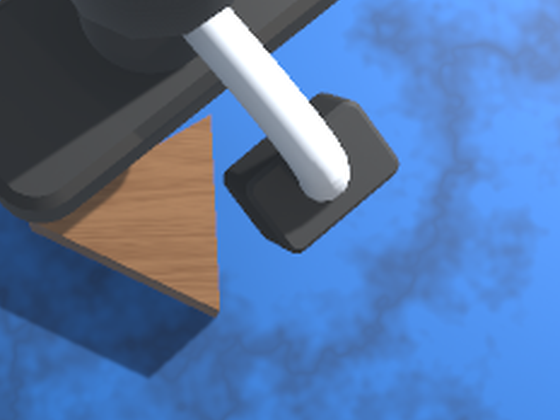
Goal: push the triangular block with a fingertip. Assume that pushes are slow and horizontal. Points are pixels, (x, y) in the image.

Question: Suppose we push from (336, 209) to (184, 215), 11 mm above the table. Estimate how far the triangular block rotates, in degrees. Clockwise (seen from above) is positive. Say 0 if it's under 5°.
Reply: 0
